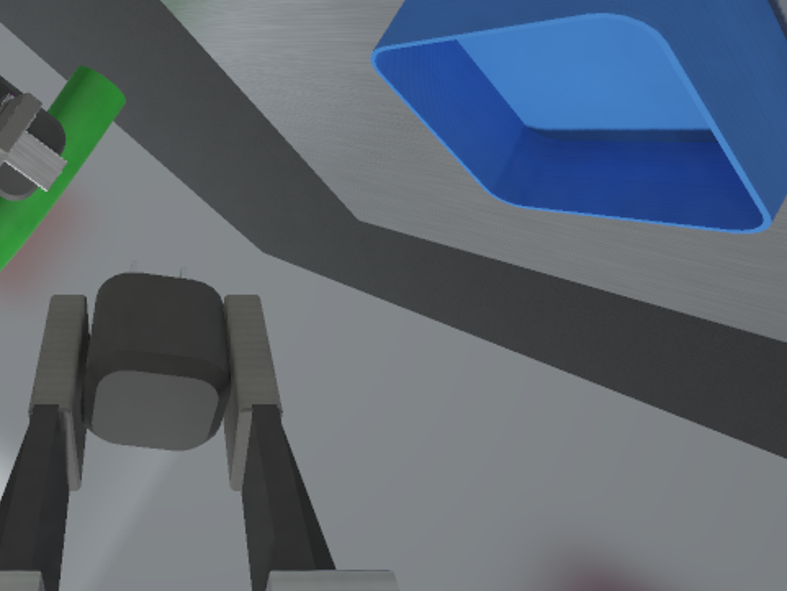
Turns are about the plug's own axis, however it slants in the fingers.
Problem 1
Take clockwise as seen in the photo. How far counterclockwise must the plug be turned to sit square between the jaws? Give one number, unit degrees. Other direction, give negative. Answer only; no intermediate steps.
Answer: 9
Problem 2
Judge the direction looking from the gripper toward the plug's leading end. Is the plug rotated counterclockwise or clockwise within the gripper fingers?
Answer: Clockwise
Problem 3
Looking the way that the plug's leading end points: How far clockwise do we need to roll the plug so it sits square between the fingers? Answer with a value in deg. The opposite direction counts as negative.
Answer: -9
